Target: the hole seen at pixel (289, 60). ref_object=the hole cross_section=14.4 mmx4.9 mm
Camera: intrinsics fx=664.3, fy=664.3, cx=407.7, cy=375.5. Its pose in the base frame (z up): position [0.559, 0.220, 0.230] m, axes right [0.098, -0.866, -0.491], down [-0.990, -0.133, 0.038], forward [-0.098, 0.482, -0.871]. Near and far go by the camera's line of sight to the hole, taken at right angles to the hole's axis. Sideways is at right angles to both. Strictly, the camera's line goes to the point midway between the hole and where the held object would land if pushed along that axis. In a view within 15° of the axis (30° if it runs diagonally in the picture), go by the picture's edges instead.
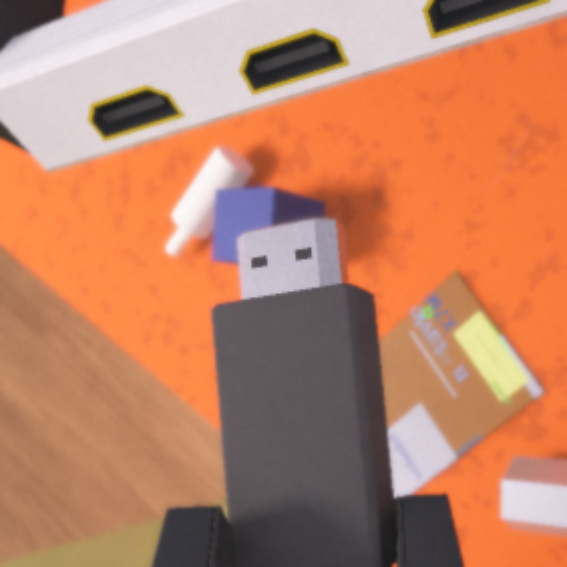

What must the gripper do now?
Swing the held part's tail end 23° left and 27° to the near side, pivoting on its tip. Roll it 3° counterclockwise, as seen from its tail end. Move the held part 6.6 mm left and 7.5 mm to the near side. Then slide it straight in.
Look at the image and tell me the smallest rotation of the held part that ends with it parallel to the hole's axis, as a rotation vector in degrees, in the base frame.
[-8, 33, 7]
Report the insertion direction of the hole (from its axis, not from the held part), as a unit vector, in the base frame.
[0.74, 0.31, -0.59]
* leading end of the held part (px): (286, 228)
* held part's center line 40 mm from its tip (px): (314, 543)
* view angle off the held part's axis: 73°
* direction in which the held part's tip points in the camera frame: [-0.10, -0.99, 0.06]
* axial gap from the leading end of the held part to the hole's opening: 23.4 mm
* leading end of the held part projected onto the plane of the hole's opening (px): (318, 123)
